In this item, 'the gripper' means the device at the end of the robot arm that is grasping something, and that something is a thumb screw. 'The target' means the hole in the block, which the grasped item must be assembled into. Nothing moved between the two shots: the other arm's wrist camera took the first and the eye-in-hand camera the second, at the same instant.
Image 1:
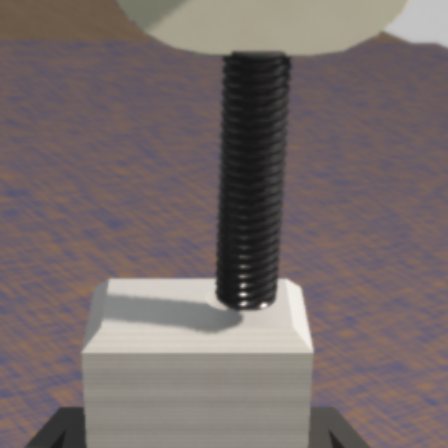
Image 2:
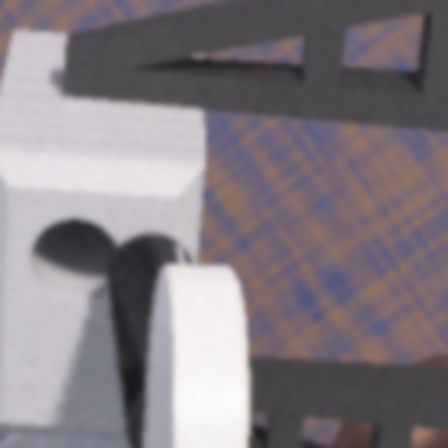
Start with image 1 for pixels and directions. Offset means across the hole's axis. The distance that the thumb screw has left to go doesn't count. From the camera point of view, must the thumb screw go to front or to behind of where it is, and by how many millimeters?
To behind, 6.8 mm
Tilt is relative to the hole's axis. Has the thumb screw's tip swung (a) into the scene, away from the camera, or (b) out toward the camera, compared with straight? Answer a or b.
a
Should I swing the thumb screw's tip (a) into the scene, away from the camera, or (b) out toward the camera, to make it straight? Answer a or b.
b
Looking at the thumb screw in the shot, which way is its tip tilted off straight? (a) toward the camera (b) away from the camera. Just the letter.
b
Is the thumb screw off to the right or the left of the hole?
It's off to the right.
